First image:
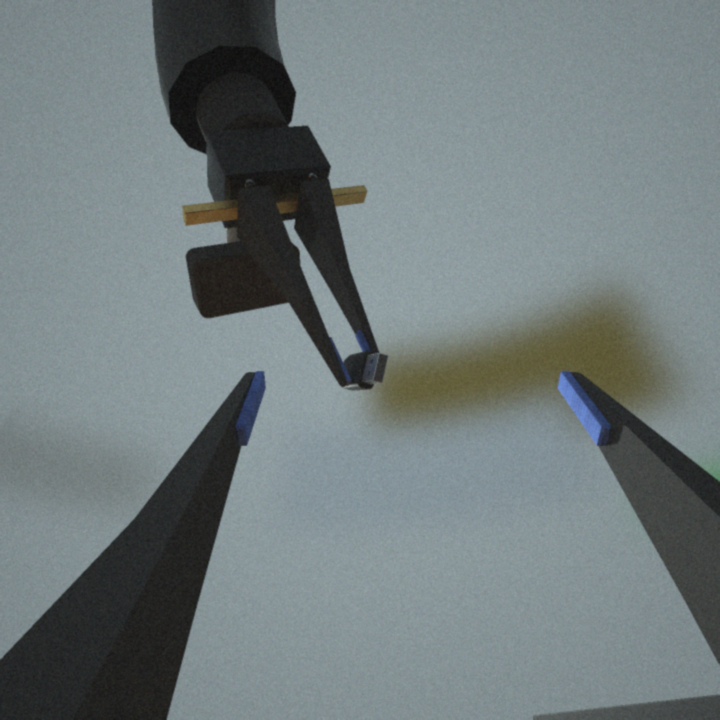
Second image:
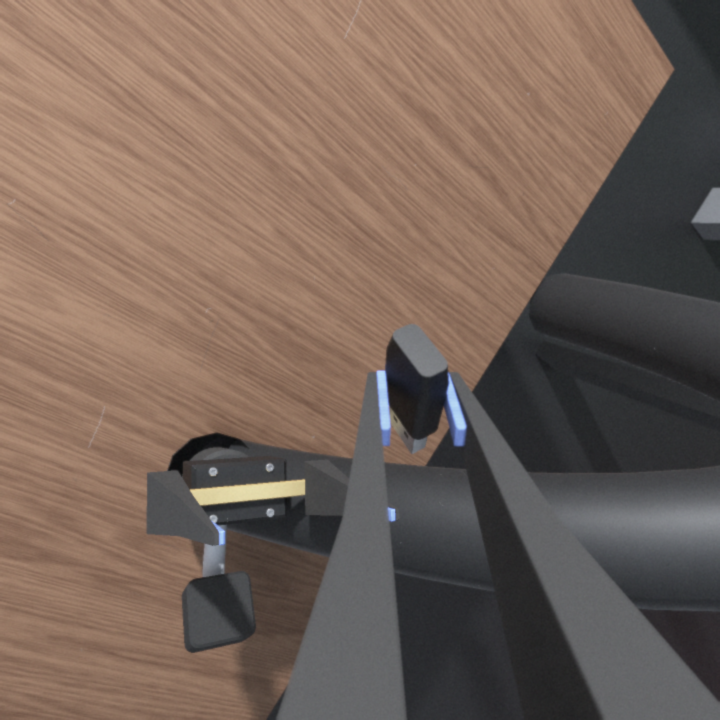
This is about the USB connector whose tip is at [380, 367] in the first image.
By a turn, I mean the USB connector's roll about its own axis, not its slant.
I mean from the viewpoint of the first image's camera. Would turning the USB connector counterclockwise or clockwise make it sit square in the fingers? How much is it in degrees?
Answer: Counterclockwise, 29°

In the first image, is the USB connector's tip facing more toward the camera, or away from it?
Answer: Toward

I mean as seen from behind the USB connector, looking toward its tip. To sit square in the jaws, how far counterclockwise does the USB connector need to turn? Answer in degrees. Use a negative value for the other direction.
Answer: -29

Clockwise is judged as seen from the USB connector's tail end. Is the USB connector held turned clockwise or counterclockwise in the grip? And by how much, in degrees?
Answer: Counterclockwise, 29°
